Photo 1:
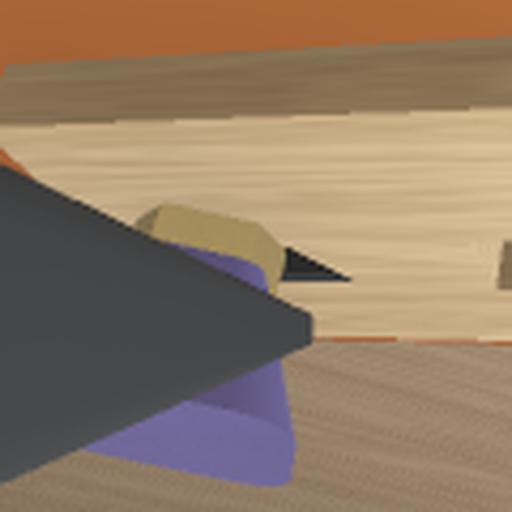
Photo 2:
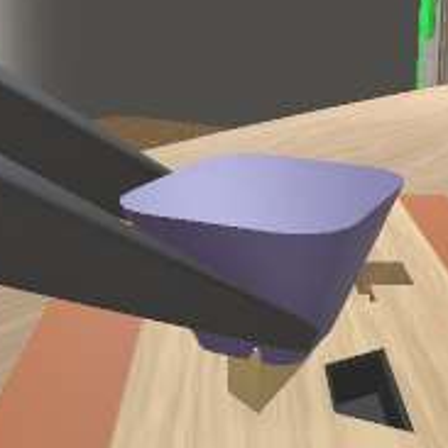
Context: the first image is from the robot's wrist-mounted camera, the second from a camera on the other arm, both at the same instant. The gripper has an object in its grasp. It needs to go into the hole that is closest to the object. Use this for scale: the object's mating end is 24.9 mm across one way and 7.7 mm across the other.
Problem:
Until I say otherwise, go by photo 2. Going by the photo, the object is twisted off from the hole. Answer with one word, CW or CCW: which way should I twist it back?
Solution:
CCW
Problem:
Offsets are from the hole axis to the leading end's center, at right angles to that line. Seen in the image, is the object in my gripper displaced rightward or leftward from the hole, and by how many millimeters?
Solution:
Leftward, 17.1 mm
